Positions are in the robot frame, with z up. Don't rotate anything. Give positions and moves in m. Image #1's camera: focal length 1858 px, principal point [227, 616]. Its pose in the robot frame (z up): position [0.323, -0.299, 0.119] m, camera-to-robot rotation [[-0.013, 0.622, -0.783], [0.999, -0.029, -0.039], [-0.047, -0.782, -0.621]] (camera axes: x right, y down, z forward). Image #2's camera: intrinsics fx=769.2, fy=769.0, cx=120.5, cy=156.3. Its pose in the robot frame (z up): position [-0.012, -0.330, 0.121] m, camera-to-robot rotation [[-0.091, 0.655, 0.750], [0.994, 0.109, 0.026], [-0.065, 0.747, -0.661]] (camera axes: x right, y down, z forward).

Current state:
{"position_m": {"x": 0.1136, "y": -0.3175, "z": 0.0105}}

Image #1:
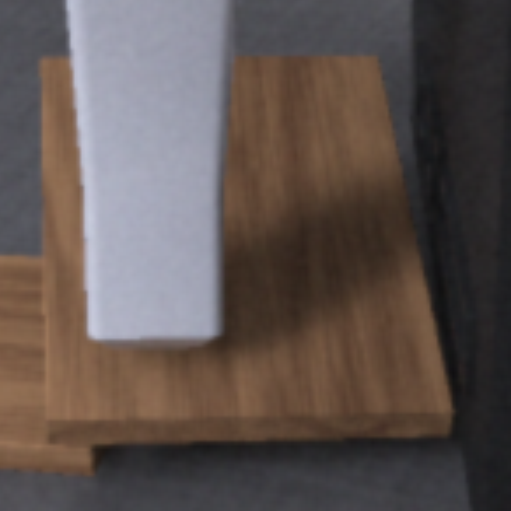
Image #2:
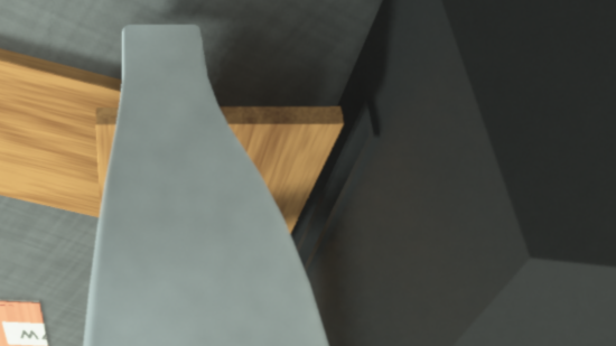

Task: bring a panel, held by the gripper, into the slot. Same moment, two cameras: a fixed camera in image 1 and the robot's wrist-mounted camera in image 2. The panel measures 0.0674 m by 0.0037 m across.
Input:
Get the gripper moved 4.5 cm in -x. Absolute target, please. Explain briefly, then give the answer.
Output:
Now at {"x": 0.1136, "y": -0.3175, "z": 0.0105}
Move by {"x": -0.0450, "y": 0.0000, "z": 0.0000}
x: 0.1136 - 0.0450 = 0.0686
y: -0.3175 + 0.0000 = -0.3175
z: 0.0105 + 0.0000 = 0.0105
Answer: {"x": 0.0686, "y": -0.3175, "z": 0.0105}
